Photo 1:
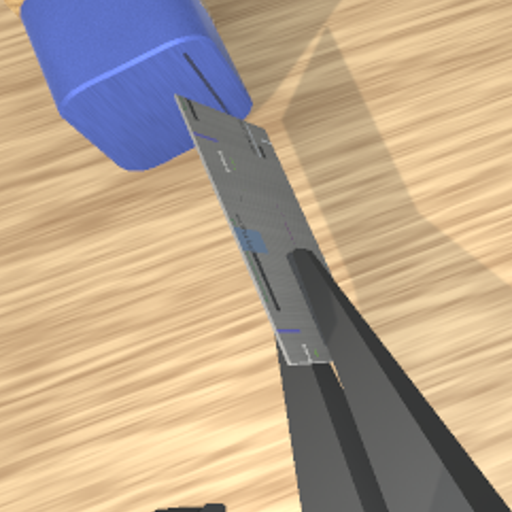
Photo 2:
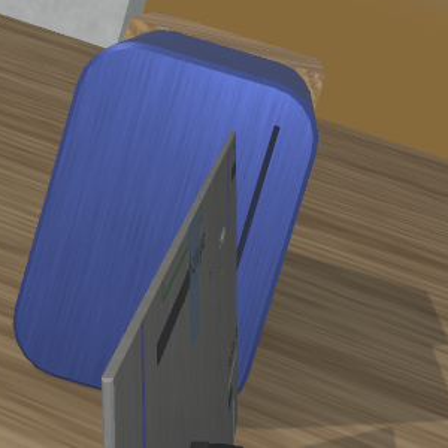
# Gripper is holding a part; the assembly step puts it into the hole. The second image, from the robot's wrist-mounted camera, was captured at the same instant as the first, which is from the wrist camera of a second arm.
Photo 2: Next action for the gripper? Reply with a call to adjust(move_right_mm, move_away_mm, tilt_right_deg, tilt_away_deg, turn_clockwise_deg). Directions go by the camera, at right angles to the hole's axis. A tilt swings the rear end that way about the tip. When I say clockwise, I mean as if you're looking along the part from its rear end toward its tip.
adjust(-0.1, 0.0, 2, -1, 16)
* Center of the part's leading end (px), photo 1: (222, 112)
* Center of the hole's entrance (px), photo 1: (210, 88)
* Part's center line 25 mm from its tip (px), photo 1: (252, 179)
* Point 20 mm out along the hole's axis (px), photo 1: (234, 139)
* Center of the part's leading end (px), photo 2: (234, 277)
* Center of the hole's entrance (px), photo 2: (237, 258)
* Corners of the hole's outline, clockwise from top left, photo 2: (272, 130), (278, 132), (203, 384), (196, 382)
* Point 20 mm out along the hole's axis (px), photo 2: (229, 300)
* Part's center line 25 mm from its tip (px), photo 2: (217, 342)
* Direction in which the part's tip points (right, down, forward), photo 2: [0.06, -0.10, 0.99]
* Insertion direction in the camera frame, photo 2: [0.02, -0.08, 1.00]
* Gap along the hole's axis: 10 mm
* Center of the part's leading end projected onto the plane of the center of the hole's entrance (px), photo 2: (237, 259)
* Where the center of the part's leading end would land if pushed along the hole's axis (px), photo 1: (210, 88)
